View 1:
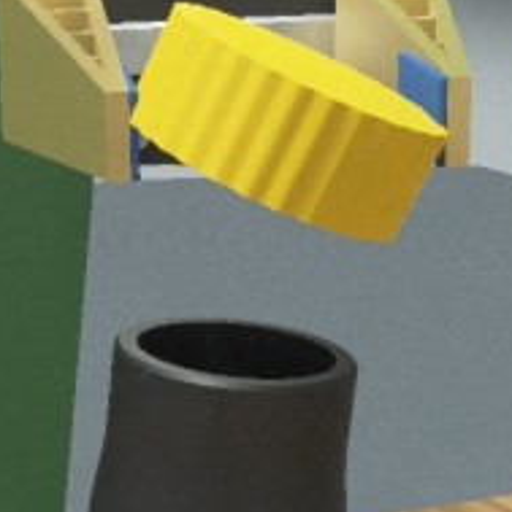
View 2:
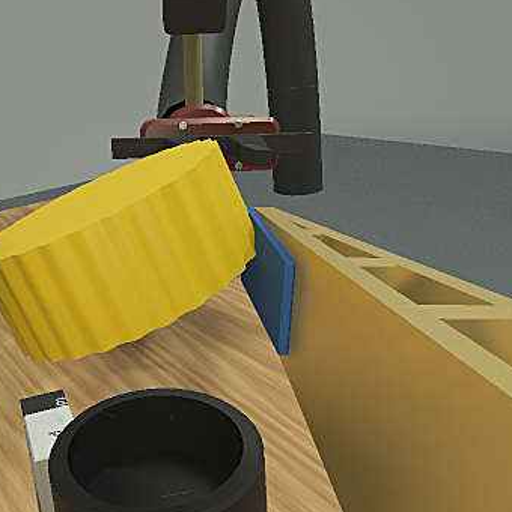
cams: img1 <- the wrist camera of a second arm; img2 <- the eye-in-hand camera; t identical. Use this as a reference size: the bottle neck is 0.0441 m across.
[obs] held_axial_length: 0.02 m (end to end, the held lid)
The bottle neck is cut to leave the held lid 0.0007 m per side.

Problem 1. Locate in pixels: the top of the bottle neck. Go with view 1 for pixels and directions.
(235, 349)
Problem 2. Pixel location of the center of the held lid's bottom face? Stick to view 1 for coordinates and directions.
(260, 172)
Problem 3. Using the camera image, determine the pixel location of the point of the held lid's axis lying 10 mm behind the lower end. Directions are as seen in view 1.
(285, 120)
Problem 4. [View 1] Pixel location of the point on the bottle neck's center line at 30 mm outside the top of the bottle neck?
(254, 186)
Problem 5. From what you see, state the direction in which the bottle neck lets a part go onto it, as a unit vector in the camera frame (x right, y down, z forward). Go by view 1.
[-0.07, 0.95, 0.30]
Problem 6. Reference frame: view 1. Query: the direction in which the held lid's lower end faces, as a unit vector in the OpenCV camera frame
[-0.40, 0.86, 0.33]
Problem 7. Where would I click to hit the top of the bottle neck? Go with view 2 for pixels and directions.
(154, 444)
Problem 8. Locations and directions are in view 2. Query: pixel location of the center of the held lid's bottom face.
(137, 286)
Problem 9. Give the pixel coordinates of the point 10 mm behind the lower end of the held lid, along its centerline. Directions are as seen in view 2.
(115, 242)
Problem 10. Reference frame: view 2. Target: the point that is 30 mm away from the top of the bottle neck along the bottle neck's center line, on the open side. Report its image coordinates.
(139, 311)
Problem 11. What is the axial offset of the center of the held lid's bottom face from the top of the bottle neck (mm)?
33.4 mm
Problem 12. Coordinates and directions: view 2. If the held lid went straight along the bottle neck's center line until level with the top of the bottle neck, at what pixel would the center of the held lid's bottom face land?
(153, 431)
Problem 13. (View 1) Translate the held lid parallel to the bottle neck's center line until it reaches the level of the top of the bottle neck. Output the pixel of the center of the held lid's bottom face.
(239, 356)
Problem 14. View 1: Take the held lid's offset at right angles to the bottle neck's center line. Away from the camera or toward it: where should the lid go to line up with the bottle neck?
Away from it
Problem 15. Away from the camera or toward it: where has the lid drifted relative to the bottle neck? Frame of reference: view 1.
Toward it
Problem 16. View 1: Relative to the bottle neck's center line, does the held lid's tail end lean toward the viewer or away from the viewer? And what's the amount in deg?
0°
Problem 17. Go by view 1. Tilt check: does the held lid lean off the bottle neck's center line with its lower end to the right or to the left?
Left
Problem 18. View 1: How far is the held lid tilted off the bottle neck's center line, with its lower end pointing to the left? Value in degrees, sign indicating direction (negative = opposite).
20
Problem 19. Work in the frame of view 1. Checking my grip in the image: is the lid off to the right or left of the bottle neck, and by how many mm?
Right, 0.7 mm
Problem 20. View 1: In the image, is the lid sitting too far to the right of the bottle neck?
Yes
